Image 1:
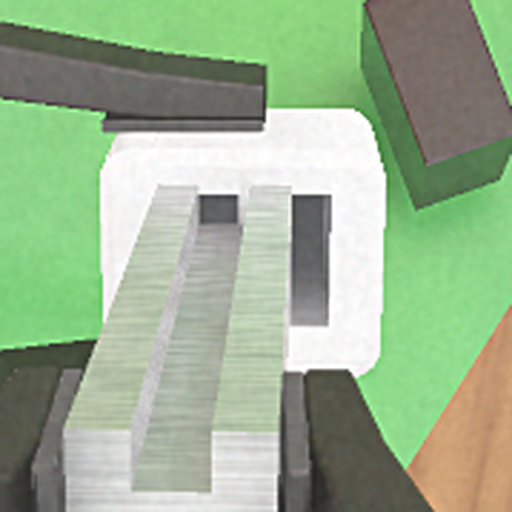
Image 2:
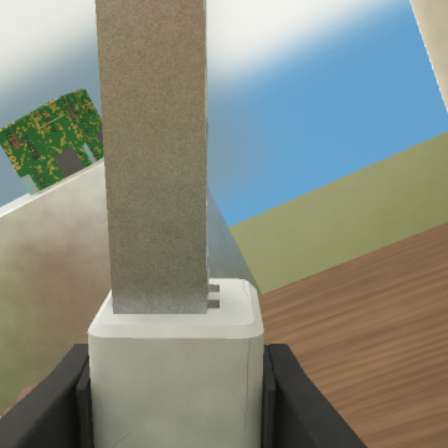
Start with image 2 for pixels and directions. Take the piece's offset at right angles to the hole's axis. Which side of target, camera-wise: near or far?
Near.
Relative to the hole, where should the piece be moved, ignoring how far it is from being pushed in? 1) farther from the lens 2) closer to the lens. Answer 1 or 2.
1
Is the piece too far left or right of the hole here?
left
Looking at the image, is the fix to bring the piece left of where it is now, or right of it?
The fix is to bring it right.
